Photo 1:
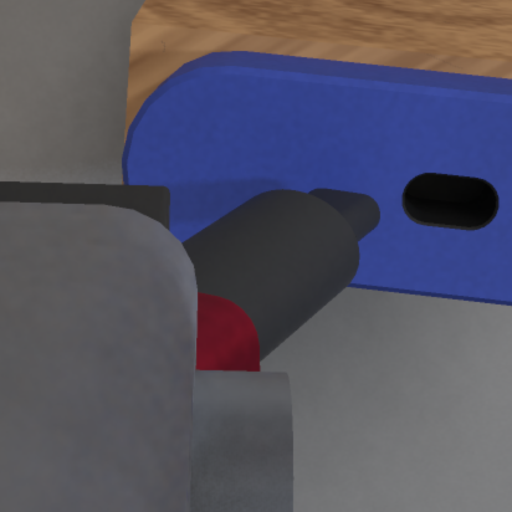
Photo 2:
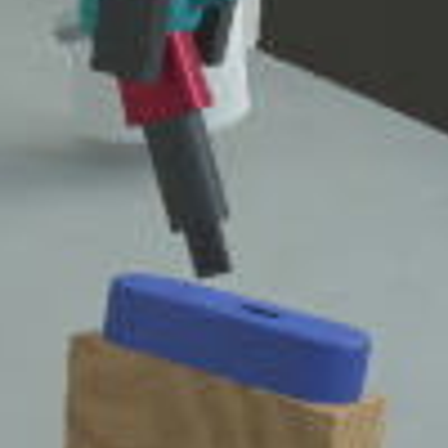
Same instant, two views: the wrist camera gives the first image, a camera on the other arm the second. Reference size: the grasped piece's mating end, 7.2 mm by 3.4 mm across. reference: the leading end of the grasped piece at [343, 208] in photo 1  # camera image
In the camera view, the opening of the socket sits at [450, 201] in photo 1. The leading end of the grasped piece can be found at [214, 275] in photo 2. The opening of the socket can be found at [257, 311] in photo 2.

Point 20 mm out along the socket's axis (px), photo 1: [471, 267]
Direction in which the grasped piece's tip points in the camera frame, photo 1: [0.50, -0.41, 0.77]
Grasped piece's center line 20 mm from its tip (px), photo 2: [185, 168]
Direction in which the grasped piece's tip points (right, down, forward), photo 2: [0.26, 0.93, 0.27]
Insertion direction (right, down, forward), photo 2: [-0.17, 0.92, 0.34]
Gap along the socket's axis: 4 mm
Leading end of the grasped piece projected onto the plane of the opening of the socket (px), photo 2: [210, 298]
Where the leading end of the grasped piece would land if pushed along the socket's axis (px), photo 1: [343, 196]
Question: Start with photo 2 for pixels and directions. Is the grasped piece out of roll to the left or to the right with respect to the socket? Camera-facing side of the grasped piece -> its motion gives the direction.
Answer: Right
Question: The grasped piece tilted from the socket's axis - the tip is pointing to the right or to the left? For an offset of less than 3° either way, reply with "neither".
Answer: Right
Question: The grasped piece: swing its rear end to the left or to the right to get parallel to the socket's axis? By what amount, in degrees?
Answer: 25° right
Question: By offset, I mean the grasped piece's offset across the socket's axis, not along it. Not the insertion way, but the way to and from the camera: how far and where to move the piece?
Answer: 4 mm closer to the camera
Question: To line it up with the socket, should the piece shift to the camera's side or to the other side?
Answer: the camera's side
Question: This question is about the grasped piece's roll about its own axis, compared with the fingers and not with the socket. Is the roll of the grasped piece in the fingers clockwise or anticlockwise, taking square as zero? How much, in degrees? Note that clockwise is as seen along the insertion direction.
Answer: 6° anticlockwise
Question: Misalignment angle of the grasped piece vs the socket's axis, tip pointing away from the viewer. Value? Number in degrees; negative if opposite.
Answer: -4
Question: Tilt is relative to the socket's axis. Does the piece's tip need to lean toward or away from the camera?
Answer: It needs to lean away from the camera.
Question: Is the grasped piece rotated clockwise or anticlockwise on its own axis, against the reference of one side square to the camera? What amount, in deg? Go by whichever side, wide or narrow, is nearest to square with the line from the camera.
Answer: Can't tell exactly from this view: somewhere between 46° clockwise and 7° anticlockwise. I'd look again from closer, or from another side.
